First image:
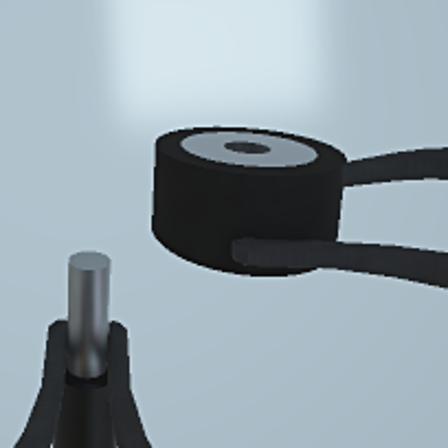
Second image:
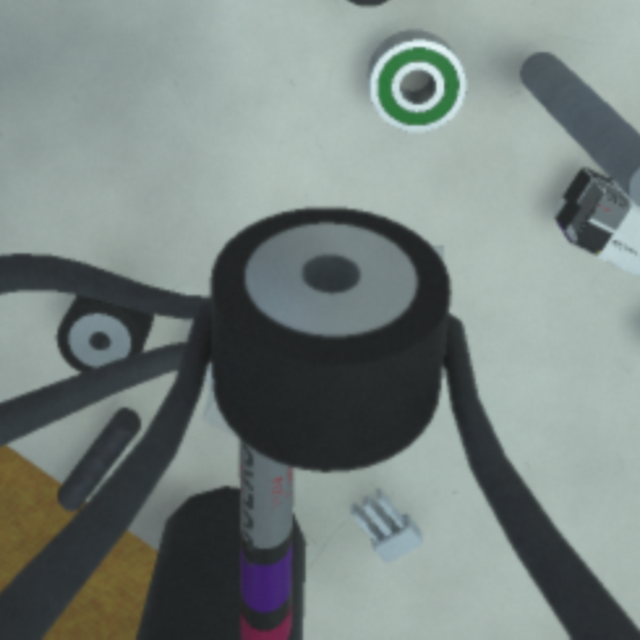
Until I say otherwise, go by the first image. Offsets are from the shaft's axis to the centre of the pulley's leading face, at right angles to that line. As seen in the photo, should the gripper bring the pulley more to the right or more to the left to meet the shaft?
It should bring it more to the left.

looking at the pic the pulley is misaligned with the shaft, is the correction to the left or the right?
to the left

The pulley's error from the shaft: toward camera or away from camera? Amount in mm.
Away from camera, 18.7 mm.

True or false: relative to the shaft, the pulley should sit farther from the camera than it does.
False

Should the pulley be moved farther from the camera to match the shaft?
No
